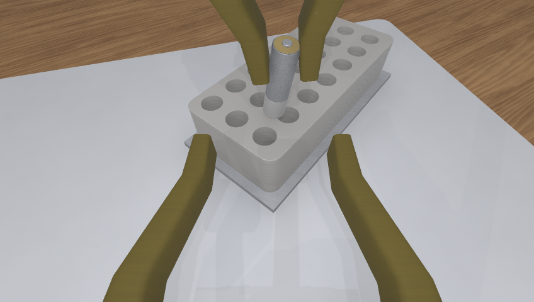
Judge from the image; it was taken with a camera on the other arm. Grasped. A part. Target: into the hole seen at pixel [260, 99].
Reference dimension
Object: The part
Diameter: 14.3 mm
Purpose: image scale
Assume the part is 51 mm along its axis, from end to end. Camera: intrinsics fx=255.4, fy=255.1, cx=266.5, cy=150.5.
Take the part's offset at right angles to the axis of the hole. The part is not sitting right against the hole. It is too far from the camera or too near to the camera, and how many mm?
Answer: Too near to the camera, by 13.1 mm.
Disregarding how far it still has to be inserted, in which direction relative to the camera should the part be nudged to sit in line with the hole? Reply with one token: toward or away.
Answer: away
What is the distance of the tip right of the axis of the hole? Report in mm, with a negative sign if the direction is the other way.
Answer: 8.9
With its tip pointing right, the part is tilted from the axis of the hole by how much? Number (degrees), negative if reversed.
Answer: -7
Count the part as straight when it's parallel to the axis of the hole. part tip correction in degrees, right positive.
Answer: 7
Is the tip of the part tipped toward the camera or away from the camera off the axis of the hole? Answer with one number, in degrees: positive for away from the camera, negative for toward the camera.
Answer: 8
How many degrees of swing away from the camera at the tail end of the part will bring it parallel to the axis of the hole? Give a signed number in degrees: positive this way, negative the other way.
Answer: 8
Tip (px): [273, 109]
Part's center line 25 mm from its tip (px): [279, 81]
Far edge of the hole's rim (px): [260, 92]
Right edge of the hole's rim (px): [271, 99]
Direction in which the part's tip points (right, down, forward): [-0.10, 0.49, 0.87]
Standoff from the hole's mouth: 2.8 mm
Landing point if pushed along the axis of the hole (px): [273, 112]
